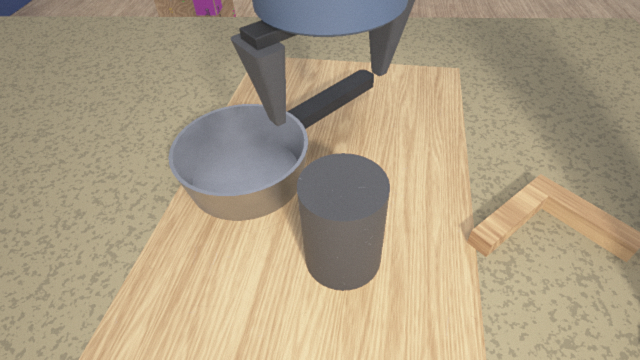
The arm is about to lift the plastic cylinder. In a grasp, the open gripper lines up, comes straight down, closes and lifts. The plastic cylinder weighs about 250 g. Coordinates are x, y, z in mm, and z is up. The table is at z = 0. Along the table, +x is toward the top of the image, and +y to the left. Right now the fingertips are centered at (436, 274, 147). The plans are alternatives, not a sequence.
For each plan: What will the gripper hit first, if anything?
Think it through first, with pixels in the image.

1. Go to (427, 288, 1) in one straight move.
Path of the gripper's tip: (331, 95) to (318, 246)
Height above the table: 147 mm to 1 mm
After 109 mm, a finger hits the plastic cylinder at (368, 158).
Answer: The plastic cylinder

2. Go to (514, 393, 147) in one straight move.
Path of the gripper's tip: (331, 95) to (170, 40)
Height above the table: 147 mm to 147 mm
Nothing is in the way.
Answer: Nothing

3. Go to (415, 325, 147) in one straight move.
Path of the gripper's tip: (331, 95) to (242, 118)
Height above the table: 147 mm to 147 mm
Nothing is in the way.
Answer: Nothing

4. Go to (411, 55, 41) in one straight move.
Path of the gripper's tip: (331, 95) to (631, 226)
Height above the table: 147 mm to 41 mm
Nothing is in the way.
Answer: Nothing
